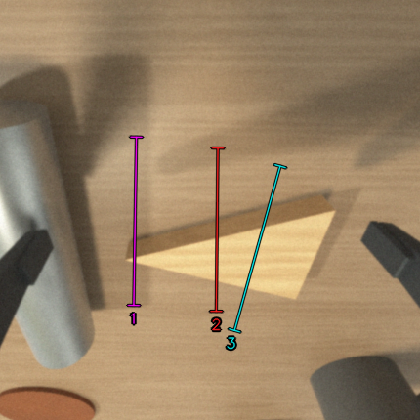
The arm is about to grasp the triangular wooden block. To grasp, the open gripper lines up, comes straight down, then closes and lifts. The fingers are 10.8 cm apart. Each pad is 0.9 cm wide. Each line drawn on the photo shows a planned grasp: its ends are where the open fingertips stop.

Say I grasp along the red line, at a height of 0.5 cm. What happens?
It's held firmly, and lifts cleanly.
